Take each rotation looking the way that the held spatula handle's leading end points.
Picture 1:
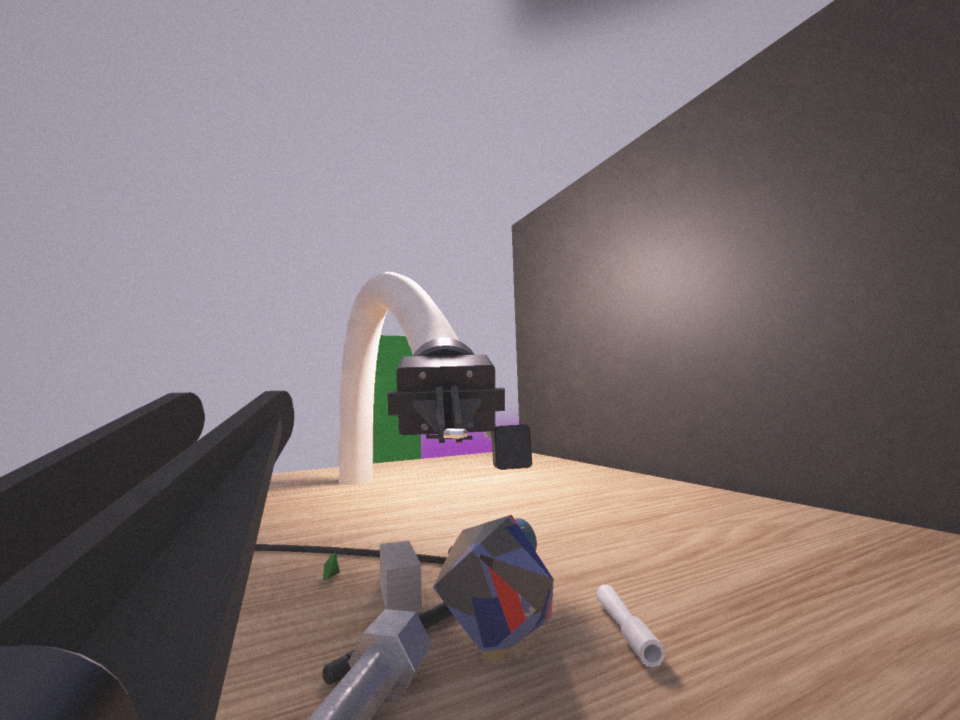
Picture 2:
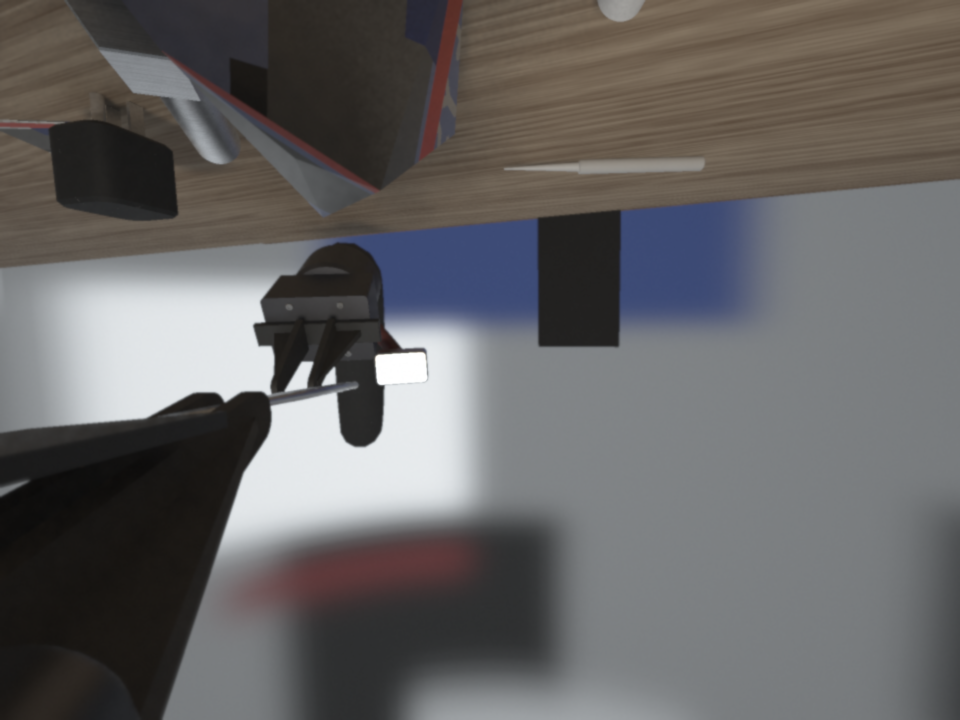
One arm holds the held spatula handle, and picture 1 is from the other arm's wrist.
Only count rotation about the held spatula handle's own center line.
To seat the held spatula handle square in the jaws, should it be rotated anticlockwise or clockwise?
clockwise
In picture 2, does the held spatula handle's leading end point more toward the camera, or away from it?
away
